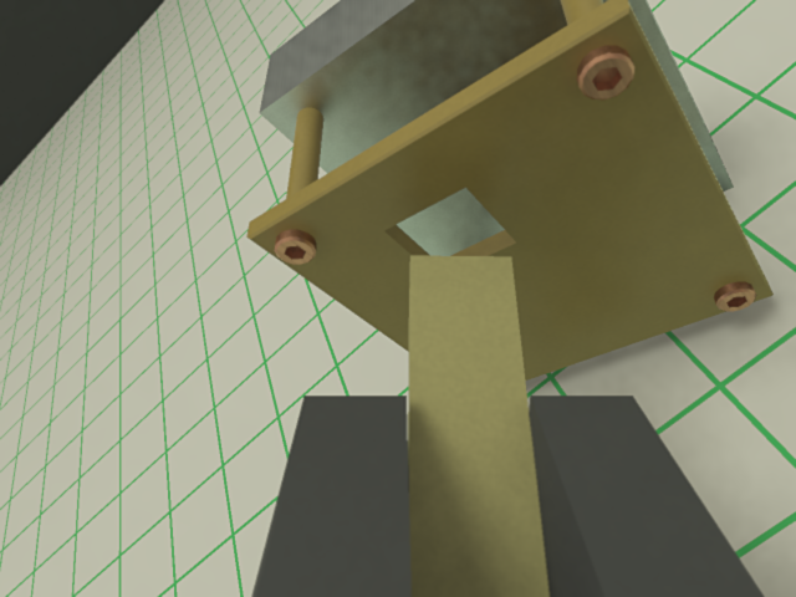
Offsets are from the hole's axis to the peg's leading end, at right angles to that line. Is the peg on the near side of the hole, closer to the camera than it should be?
Yes
